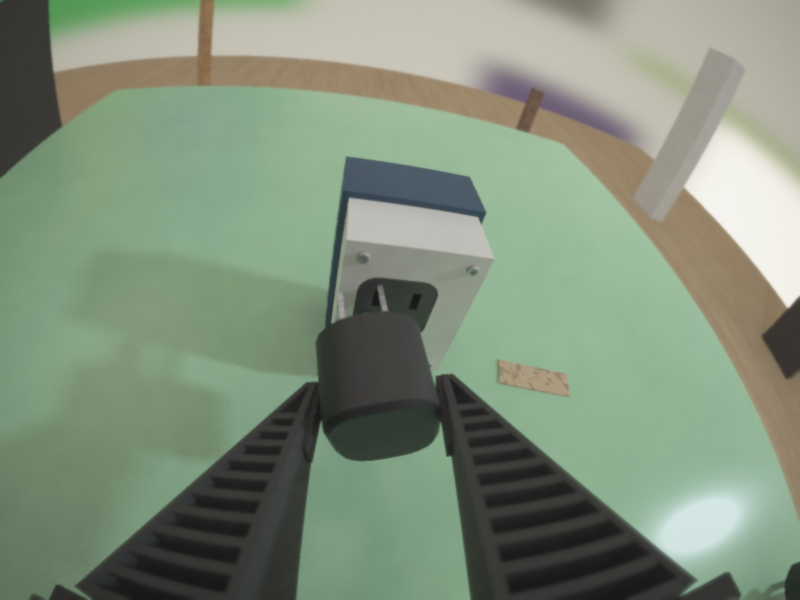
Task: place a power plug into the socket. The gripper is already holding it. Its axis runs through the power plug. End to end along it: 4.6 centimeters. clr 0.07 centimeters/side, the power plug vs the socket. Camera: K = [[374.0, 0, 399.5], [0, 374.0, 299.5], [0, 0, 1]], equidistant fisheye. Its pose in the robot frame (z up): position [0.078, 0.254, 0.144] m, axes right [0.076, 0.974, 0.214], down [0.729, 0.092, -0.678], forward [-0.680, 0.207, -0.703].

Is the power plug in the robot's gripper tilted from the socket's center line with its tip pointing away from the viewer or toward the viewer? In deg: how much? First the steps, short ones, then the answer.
If it were straight, the power plug would be seen about 48° from end-on
It's seen about 49° from end-on
Its back end leans 49 - 48 = 1° away from the viewer, so its tip points toward the viewer
Answer: toward, 1°
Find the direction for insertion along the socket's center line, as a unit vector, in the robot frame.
[-1.00, 0.00, 0.00]
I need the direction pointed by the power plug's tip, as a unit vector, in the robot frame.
[-0.99, -0.12, 0.01]
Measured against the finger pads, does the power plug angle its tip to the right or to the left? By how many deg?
left, 8°
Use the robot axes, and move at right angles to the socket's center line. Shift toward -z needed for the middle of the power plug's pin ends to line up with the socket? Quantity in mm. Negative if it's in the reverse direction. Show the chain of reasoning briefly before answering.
Move to the right ≈ 10.0 mm, along [0.00, 0.98, 0.20]
Move away from the viewer ≈ 4.3 mm, along [0.00, 0.20, -0.98]
z: 10.0 × 0.2 + 4.3 × -0.98 = -2.2 mm
Answer: 2.2
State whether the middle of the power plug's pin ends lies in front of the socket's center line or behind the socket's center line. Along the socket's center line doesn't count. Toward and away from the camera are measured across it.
in front
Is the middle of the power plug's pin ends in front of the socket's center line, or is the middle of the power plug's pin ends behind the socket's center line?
in front
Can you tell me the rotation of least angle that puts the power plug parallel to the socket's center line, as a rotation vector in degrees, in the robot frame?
[0, -1, -7]
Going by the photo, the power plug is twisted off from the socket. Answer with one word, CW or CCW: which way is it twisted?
CCW
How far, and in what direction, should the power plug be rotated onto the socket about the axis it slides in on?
15 degrees clockwise
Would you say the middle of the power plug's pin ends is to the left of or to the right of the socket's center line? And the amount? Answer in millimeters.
left, 10.0 mm
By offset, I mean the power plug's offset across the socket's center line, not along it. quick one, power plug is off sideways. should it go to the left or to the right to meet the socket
to the right
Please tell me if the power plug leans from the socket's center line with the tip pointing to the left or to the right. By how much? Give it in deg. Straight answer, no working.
left, 6°
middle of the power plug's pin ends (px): (362, 305)
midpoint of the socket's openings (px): (393, 310)
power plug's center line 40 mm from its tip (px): (382, 417)
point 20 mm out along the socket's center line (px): (397, 359)
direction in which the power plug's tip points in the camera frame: [-0.19, -0.74, 0.65]
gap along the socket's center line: 0.8 mm
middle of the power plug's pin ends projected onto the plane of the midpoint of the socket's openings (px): (362, 303)
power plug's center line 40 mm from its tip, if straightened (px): (365, 417)
